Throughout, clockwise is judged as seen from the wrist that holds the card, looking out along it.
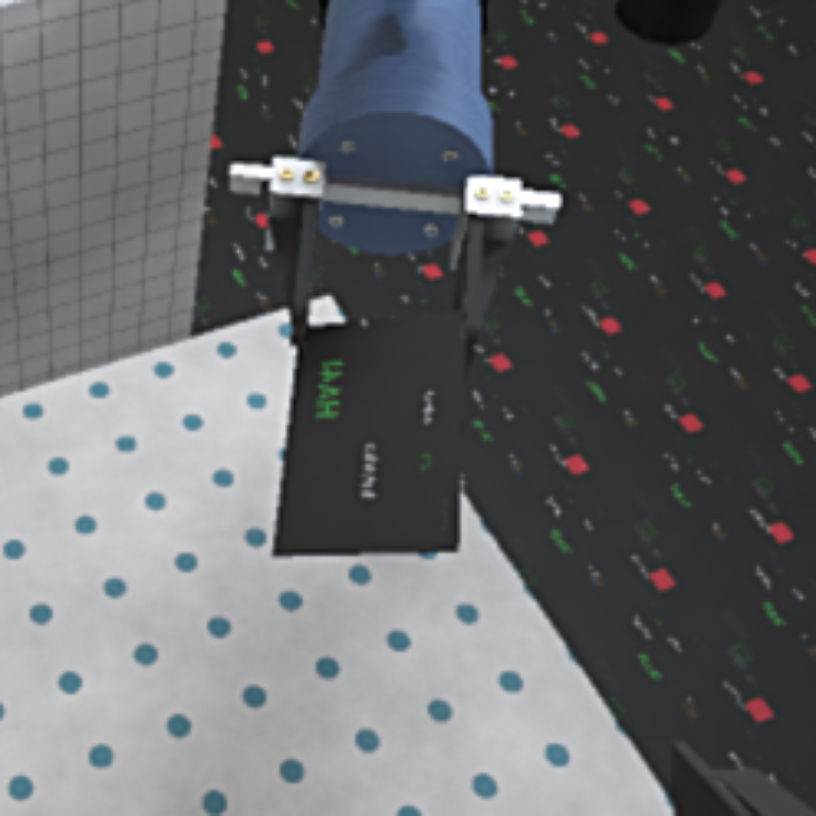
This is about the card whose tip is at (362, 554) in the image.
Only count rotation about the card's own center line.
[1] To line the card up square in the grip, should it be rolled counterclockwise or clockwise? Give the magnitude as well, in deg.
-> 19° counterclockwise

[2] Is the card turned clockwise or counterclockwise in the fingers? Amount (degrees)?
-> 19° clockwise
